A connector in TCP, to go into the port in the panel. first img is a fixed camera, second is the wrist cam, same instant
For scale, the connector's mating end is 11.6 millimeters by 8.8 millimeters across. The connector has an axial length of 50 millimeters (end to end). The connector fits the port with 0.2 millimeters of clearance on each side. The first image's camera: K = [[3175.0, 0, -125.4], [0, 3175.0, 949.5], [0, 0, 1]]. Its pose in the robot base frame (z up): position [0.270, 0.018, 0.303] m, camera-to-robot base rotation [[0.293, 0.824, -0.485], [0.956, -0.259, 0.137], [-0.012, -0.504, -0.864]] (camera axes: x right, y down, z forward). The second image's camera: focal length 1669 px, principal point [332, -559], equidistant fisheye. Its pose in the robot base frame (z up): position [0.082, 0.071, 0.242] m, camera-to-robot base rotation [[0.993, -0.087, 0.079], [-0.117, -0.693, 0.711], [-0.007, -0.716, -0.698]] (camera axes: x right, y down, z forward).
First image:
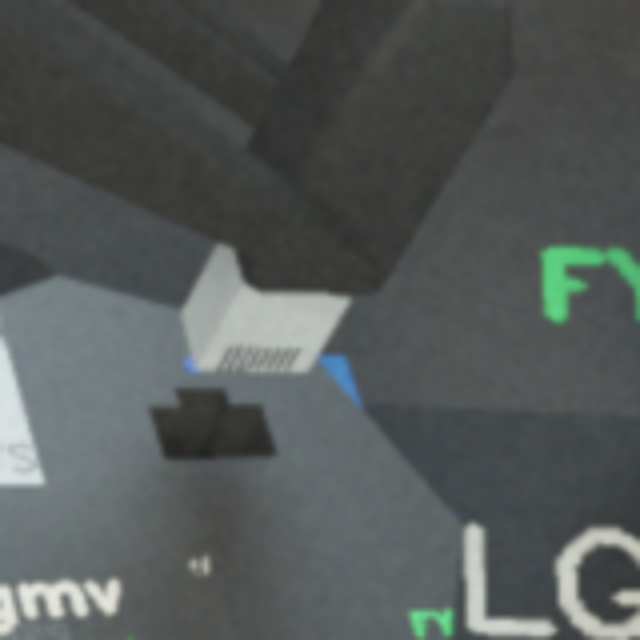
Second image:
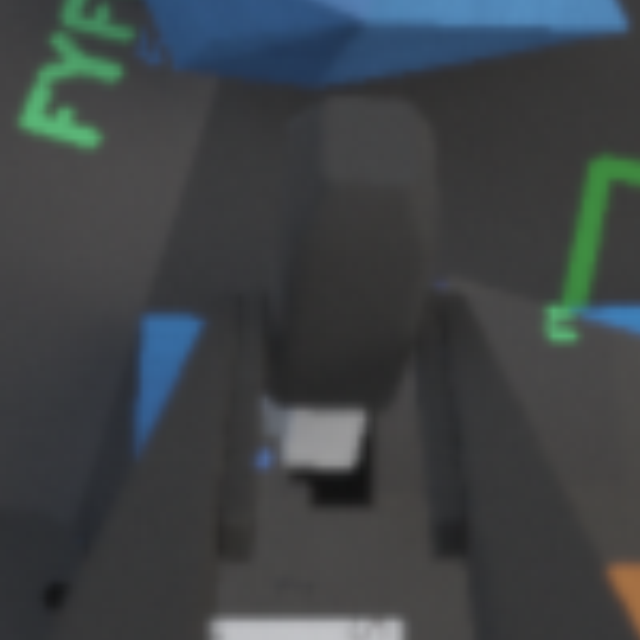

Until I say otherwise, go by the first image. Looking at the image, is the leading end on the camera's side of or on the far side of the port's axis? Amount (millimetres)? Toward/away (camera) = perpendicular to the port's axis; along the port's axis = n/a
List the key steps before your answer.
The first image: leading end at [243, 344], port at [213, 431]
The second image: leading end at [318, 417], port at [341, 459]
Let g be the gap along the axis, d the offset away from the first image's camera, and s the offset to the right in the first image
s ≈ -0.4 mm
In the first image it looks 8.7 mm out along the axis: 0.7 g + 0.71 d = 8.7
In the second image it looks -2.2 mm across the axis (right is positive): -0.86 d + 0.5 s = -2.2
Solving: g = 10.1 mm, d = 2.3 mm
Answer: 2.3 mm to the far side
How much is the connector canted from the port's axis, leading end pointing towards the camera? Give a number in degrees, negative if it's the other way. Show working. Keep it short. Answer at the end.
Leading end at [243, 344]
30 mm back along its center line: [361, 136]
If it were straight, that would be at [334, 111]
The difference has a component of 11.8 px towards the camera
At about 7.6 px/mm, that's 11.8 / 7.6 = 1.6 mm
Its back end leans asin(1.6 / 30) = 3° that way, so its leading end points away from the camera
Answer: -3
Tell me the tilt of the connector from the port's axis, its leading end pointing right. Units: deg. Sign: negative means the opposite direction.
-6
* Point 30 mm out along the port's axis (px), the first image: [299, 211]
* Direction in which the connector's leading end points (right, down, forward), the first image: [-0.25, 0.45, 0.86]
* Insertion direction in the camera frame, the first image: [-0.17, 0.53, 0.83]
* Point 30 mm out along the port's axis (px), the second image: [340, 343]
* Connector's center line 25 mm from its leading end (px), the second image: [340, 298]
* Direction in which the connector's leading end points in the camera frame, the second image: [-0.09, 0.86, 0.50]
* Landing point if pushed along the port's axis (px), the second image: [320, 452]
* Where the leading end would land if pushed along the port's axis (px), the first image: [216, 413]
